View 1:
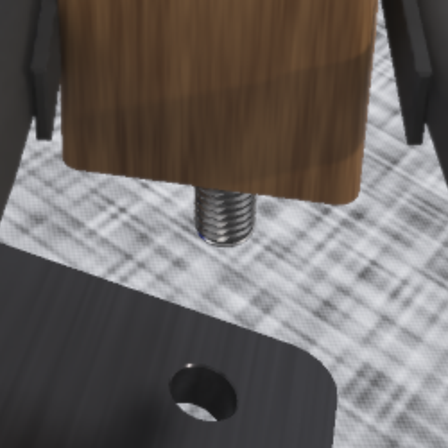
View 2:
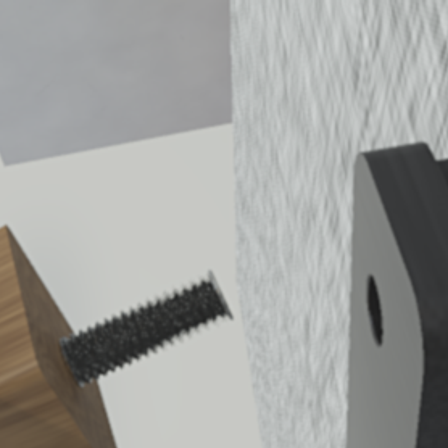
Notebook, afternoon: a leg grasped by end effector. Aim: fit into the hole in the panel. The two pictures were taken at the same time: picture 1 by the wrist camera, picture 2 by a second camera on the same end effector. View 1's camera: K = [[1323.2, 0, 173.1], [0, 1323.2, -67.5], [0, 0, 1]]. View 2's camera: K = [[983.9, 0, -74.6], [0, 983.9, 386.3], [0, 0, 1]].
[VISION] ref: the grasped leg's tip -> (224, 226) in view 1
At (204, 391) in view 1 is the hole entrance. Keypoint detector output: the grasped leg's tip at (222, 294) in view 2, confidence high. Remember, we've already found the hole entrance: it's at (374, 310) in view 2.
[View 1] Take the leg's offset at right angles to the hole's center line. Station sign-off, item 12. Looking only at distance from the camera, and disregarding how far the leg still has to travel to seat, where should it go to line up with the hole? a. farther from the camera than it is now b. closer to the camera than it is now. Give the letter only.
b
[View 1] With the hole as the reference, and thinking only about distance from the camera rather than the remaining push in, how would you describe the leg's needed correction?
Closer to the camera
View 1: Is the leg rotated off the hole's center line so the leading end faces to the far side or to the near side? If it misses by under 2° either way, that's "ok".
Far side
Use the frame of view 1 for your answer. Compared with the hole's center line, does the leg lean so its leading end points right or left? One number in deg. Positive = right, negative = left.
+13
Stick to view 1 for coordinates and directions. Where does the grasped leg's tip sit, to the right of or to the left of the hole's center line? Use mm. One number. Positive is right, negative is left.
-4.8
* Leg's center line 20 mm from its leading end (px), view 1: (227, 108)
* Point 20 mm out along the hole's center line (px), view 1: (249, 272)
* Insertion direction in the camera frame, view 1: [-0.26, 0.86, 0.44]
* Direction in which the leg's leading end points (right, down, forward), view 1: [0.00, 0.83, 0.56]
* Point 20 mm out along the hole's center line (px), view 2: (205, 333)
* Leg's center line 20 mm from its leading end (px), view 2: (89, 354)
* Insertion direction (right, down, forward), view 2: [0.96, -0.13, -0.26]
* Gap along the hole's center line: 16.8 mm
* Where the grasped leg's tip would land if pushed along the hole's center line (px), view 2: (354, 274)
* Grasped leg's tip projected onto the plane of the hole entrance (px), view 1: (189, 322)
